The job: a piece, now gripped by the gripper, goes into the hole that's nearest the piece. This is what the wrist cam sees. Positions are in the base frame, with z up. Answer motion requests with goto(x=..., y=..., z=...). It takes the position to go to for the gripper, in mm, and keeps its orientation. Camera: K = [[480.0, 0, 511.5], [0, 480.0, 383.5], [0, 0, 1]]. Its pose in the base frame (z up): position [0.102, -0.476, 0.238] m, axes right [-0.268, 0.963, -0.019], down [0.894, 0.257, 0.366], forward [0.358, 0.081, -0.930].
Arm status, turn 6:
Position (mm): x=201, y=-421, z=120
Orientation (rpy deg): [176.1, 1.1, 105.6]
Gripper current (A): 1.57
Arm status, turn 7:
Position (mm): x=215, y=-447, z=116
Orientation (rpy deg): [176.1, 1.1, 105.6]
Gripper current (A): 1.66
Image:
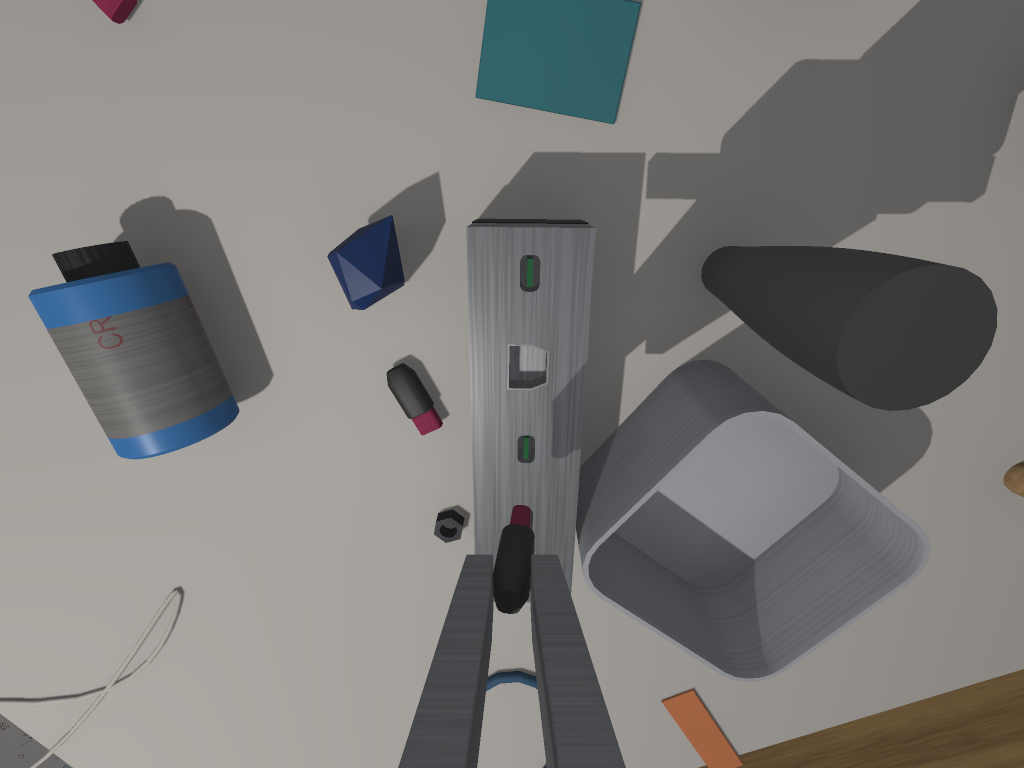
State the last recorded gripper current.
1.66 A

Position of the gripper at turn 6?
x=201, y=-421, z=120

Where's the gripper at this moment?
x=215, y=-447, z=116
